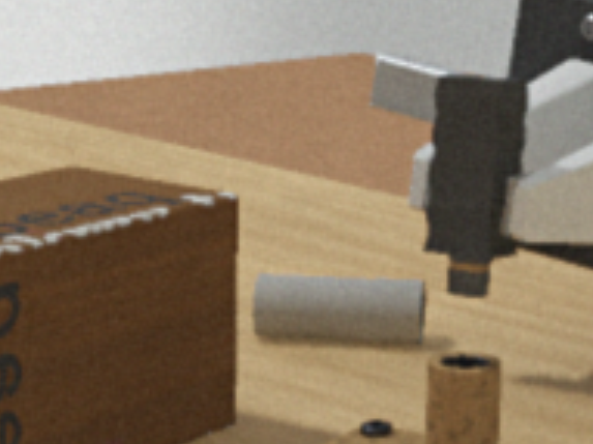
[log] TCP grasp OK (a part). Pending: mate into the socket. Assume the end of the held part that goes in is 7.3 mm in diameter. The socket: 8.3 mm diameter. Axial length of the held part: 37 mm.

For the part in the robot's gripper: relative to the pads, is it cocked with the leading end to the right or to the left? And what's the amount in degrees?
right, 7°
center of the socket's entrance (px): (464, 361)
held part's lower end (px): (467, 294)
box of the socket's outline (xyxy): [440, 355, 489, 368]
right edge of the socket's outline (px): (489, 362)
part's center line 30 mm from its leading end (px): (480, 121)
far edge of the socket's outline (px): (465, 355)
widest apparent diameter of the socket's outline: 48 px
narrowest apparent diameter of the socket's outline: 13 px
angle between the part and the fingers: 86°
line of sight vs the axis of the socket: 74°
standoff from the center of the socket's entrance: 12 mm
